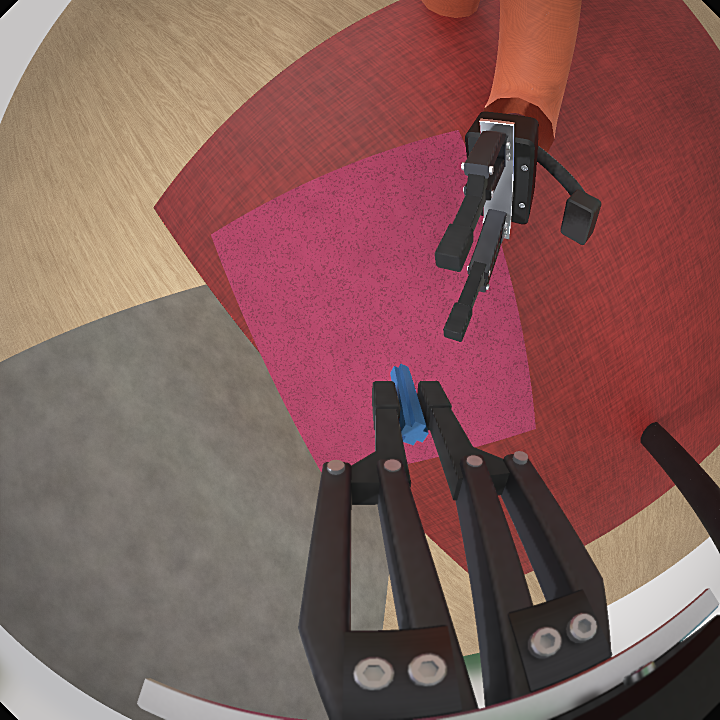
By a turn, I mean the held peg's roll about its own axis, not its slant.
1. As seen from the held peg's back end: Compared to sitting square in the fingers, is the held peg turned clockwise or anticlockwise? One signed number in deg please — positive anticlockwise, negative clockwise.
-24
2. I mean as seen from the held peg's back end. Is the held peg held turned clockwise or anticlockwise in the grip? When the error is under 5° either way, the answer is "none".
clockwise
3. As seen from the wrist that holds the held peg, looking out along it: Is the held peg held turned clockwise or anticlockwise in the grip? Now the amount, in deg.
24° clockwise
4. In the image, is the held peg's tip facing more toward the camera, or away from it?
away
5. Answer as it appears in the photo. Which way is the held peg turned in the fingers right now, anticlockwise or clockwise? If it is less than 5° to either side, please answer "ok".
clockwise
